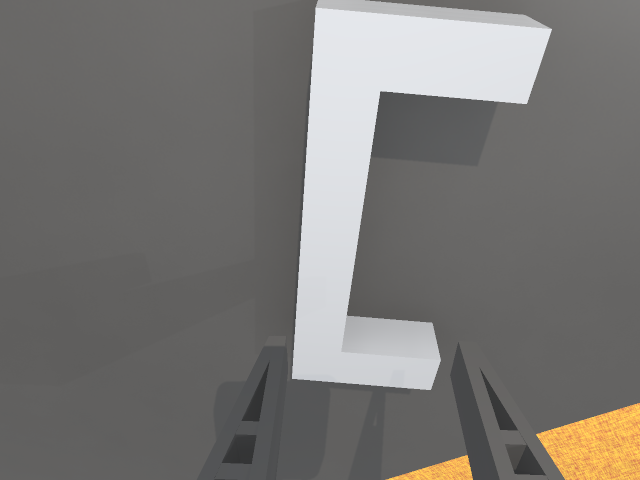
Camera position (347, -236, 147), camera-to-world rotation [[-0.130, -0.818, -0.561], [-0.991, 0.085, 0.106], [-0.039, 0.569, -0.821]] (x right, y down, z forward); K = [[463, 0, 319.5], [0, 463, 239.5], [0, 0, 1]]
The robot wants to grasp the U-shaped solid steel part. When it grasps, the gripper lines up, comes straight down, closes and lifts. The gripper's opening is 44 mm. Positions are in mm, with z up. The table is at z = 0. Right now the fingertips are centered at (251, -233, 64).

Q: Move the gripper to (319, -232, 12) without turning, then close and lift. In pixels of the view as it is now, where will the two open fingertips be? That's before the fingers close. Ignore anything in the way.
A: (260, 40) and (420, 42)

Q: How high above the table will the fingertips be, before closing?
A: 12 mm

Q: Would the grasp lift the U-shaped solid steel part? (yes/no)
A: no

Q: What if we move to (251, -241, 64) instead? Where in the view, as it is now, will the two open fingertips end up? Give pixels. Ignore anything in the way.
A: (315, 352) and (484, 357)

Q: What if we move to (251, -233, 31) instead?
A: (297, 274) and (433, 278)

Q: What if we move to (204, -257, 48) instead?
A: (381, 407) and (510, 411)

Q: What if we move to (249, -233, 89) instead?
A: (277, 446) and (476, 454)

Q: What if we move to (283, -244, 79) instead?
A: (305, 297) and (530, 303)

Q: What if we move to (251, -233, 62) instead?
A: (288, 347) and (452, 352)

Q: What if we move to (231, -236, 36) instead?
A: (313, 329) and (444, 333)
